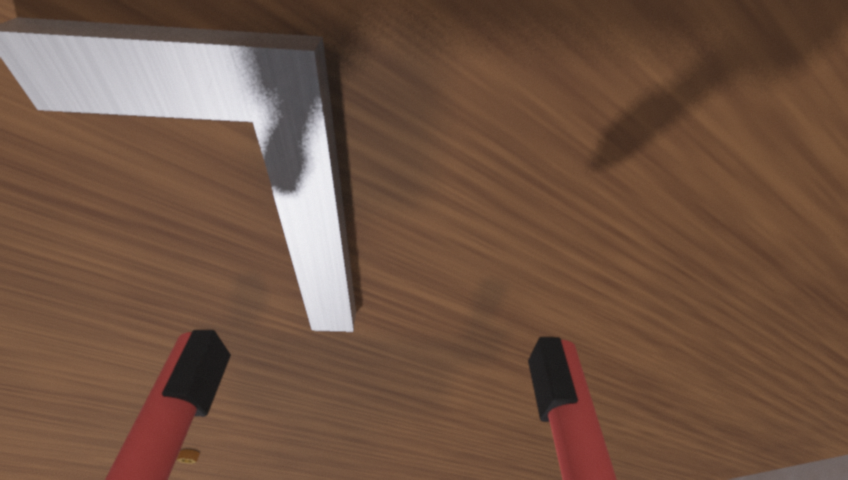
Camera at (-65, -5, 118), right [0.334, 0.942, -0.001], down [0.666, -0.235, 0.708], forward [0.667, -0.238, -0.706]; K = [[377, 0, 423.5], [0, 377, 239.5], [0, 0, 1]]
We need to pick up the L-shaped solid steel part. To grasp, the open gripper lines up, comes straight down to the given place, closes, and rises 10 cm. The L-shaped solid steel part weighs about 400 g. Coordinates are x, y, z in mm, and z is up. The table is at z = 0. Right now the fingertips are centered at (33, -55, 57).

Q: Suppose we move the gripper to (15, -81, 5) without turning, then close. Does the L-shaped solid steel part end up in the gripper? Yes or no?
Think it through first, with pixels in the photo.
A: Open fingertips: (189, 214) and (435, 221)
Their height above the table: 5 mm
Way in: clear.
The fingers overlap it by 7 mm from their tips.
Width at the pads: 21 mm
Once gripped, the pads press on it head-on.
Weight: about 400 g
Center of mass: (272, 188), 20 mm horizontally from the middle of where it's gripped
The pads can hold that.
Answer: Yes

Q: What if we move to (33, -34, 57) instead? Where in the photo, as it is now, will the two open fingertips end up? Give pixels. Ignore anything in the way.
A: (279, 331) and (598, 337)

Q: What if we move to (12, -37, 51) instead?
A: (232, 275) and (579, 283)
